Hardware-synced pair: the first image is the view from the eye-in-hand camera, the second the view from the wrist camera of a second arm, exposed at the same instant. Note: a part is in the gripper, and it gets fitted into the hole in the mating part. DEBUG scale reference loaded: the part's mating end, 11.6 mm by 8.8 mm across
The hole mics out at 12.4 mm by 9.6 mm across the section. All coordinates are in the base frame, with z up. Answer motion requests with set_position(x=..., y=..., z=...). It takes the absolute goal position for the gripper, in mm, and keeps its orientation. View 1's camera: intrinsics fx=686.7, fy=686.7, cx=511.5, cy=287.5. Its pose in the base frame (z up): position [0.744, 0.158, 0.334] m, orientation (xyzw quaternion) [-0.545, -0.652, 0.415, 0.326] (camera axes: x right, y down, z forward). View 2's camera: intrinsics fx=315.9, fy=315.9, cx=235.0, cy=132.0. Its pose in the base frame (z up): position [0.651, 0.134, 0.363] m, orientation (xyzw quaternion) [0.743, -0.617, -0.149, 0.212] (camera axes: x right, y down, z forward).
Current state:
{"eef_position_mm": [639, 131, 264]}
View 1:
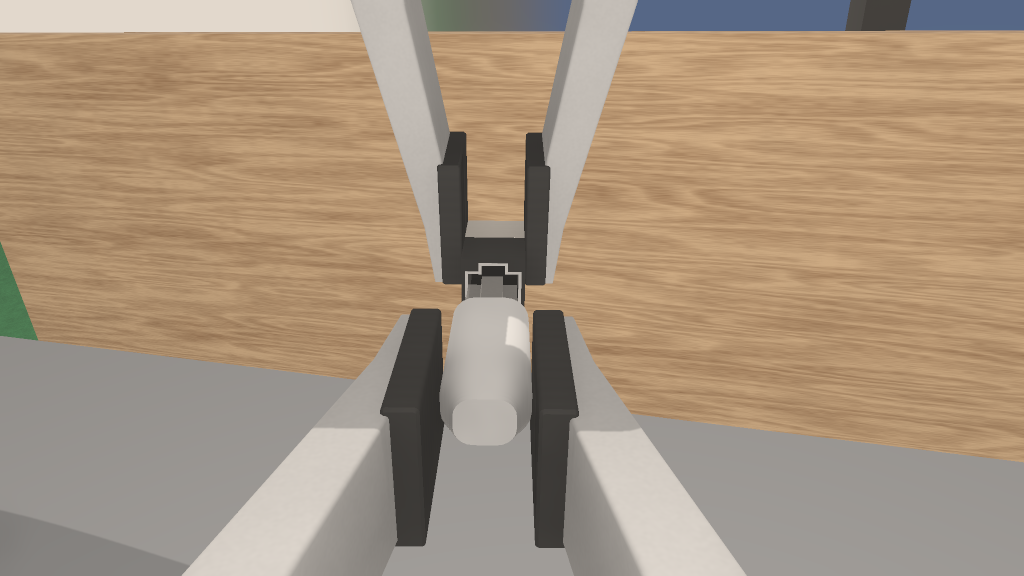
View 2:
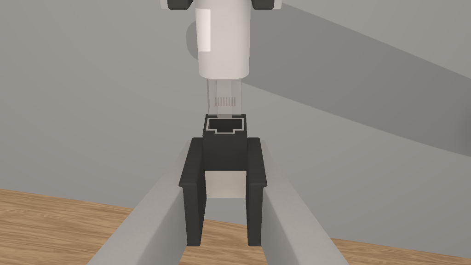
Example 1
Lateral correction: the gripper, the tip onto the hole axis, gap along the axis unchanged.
set_position(x=639, y=131, z=264)
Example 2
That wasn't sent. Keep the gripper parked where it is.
set_position(x=639, y=131, z=264)
